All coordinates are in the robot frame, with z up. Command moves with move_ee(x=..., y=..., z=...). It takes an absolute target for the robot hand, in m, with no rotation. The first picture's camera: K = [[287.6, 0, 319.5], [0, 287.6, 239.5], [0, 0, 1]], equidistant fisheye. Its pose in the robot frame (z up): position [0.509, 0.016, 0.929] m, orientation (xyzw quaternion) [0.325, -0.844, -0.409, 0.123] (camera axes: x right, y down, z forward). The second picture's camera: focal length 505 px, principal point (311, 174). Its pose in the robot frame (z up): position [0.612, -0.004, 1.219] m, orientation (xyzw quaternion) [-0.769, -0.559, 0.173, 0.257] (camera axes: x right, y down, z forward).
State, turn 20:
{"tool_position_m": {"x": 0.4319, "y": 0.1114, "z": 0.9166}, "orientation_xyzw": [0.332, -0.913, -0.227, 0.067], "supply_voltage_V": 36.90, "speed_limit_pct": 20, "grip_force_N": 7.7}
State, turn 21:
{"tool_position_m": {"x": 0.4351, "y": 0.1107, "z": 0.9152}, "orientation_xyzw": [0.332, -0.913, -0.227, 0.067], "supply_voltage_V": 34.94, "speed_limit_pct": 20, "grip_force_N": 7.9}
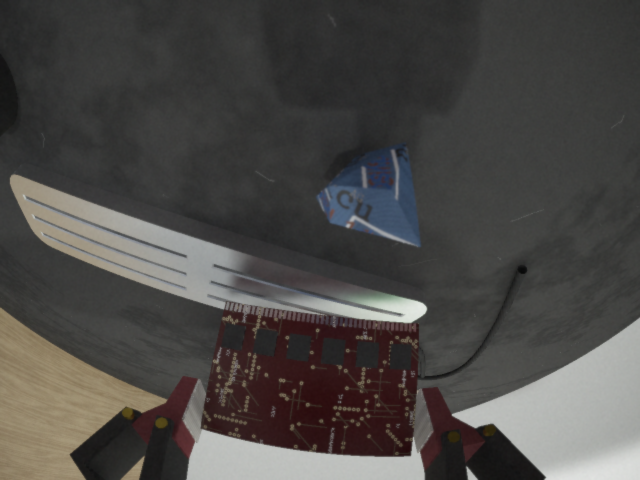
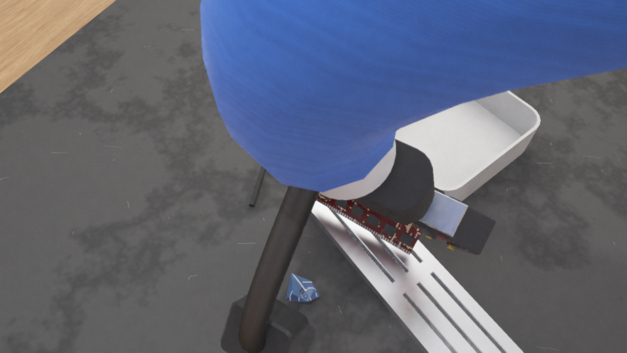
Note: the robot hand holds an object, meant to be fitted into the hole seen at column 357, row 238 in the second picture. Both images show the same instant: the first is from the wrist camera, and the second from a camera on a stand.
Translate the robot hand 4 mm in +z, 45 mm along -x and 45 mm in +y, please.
move_ee(x=0.3901, y=0.1557, z=0.9192)
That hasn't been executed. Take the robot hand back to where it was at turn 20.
move_ee(x=0.4319, y=0.1114, z=0.9166)
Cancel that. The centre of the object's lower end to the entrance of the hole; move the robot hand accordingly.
move_ee(x=0.4423, y=0.1051, z=0.9106)
